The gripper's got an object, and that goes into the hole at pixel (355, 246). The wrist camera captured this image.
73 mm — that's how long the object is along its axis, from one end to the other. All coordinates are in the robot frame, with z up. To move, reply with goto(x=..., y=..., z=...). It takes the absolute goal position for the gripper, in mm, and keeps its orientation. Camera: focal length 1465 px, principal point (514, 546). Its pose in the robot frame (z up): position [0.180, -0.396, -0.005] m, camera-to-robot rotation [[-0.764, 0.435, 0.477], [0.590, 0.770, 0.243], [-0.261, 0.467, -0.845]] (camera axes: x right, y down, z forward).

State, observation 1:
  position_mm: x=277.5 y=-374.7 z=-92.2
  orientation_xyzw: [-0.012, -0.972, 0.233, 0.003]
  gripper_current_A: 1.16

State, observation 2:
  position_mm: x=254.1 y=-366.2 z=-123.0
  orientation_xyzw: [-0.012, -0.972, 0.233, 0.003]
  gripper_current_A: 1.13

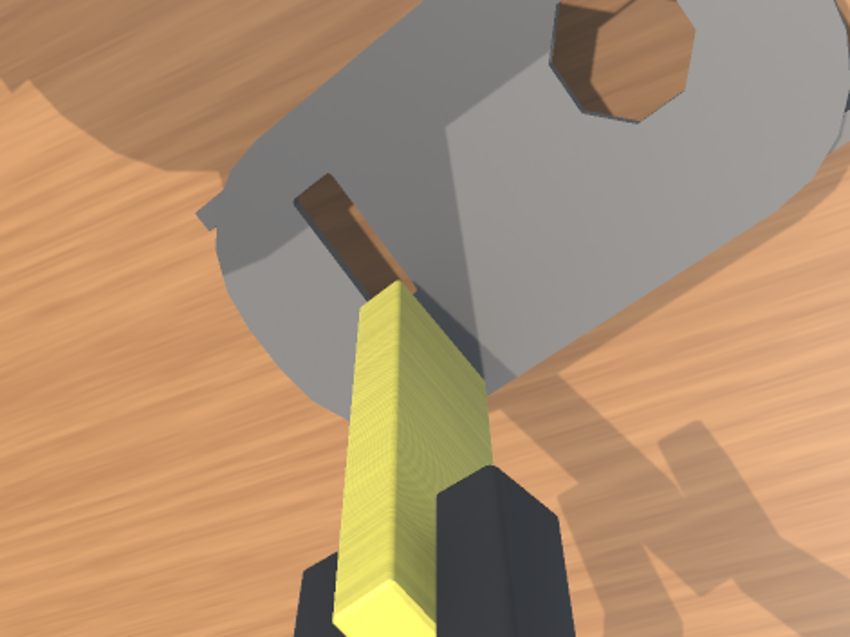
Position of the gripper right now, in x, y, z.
x=254.1 y=-366.2 z=-123.0
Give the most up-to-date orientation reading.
[-0.012, -0.972, 0.233, 0.003]
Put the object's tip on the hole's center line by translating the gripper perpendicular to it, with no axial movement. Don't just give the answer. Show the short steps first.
Now at x=254.1 y=-366.2 z=-123.0
Move by x=0.6 y=-15.3 z=0.0
x: 254.1 + 0.6 = 254.7
y: -366.2 - 15.3 = -381.5
z: -123.0 + 0.0 = -123.0
Answer: goto(x=254.7, y=-381.5, z=-123.0)
